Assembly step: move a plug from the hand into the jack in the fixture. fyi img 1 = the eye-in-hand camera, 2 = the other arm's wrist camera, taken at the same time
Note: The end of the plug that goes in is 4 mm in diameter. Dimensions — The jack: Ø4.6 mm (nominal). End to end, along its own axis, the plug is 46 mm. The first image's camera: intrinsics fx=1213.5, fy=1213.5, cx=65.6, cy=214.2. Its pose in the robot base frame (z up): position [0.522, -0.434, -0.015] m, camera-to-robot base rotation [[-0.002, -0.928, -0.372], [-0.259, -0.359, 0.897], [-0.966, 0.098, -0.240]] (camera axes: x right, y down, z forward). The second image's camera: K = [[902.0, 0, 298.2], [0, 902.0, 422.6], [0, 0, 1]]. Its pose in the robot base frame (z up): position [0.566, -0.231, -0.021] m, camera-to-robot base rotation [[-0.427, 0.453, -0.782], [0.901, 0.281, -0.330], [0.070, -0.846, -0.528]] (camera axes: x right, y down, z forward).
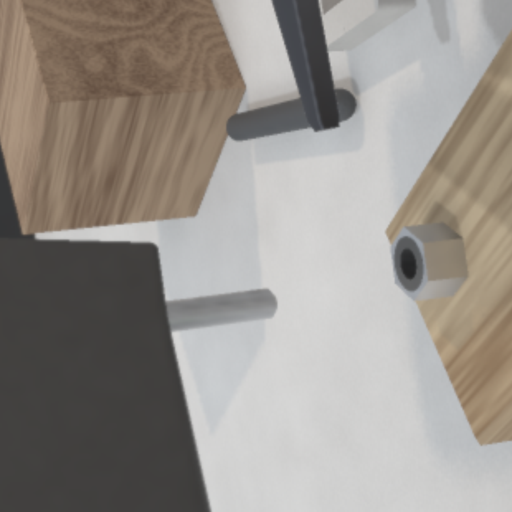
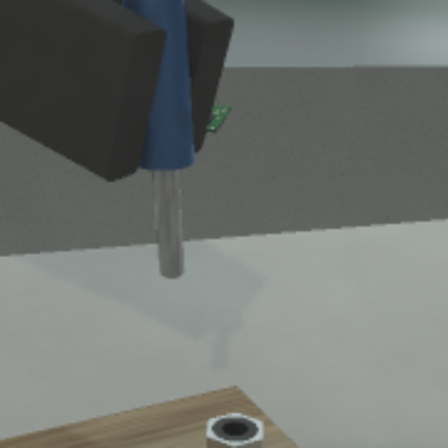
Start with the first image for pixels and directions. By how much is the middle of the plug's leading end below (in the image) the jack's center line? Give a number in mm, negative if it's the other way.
3
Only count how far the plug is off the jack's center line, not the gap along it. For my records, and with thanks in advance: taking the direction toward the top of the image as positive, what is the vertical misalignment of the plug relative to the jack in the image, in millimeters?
-3 mm
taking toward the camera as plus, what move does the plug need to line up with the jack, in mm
-11 mm
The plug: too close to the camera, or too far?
Too close
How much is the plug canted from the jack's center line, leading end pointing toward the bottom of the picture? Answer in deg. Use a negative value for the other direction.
0
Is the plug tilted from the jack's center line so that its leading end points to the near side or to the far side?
far side
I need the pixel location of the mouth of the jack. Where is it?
x=408, y=263
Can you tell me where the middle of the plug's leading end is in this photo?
x=272, y=302
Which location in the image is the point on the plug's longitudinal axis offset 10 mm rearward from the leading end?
x=202, y=312
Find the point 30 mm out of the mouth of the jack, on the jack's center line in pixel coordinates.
x=215, y=287
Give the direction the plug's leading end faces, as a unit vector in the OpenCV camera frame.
[0.95, -0.10, 0.30]
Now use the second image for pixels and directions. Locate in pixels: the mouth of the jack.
x=235, y=429
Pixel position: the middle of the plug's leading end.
x=172, y=275
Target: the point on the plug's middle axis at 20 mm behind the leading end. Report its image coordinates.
x=163, y=148
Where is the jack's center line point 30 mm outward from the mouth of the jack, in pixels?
x=241, y=265
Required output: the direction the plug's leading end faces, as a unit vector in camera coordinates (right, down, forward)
[-0.01, 0.85, 0.53]
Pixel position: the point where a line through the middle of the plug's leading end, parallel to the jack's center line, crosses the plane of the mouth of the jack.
x=173, y=417
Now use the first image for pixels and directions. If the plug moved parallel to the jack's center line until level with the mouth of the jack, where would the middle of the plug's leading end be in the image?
x=451, y=280
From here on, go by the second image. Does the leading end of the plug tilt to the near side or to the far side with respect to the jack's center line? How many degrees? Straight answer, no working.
near side, 1 deg
